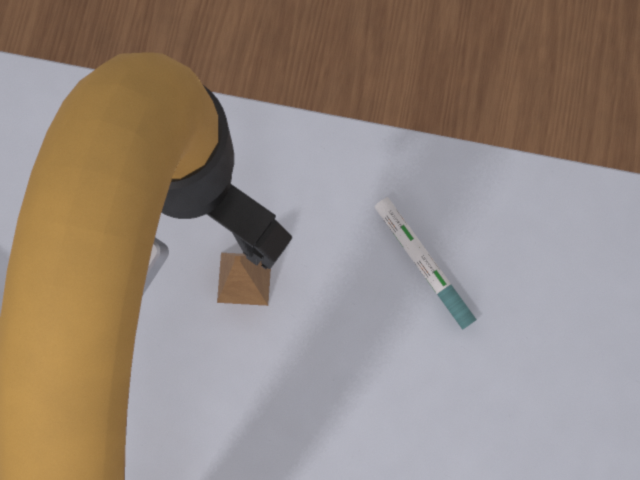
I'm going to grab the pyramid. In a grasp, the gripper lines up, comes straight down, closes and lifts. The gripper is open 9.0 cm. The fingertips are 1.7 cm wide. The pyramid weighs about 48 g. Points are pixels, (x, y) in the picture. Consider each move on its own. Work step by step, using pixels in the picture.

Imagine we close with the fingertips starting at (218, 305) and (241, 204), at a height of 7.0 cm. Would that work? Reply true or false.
Way in: clear.
The fingers overlap it by 2.7 cm from their tips.
Width at the pads: 1.7 cm
Once gripped, the pads press on it about 15° from head-on.
Weight: about 48 g
Center of mass: (242, 273), 0.5 cm horizontally from the middle of where it's gripped
The pads can hold that.
Answer: true

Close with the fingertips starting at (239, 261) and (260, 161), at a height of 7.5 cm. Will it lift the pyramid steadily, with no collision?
Way in: a finger hits the pyramid at (236, 256).
Answer: No.

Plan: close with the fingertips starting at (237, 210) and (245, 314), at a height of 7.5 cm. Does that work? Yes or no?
Way in: clear.
The fingers overlap it by 2.2 cm from their tips.
Width at the pads: 1.5 cm
Once gripped, the pads press on it about 15° from head-on.
Weight: about 48 g
Center of mass: (242, 273), 0.0 cm horizontally from the middle of where it's gripped
The pads can hold that.
Answer: Yes
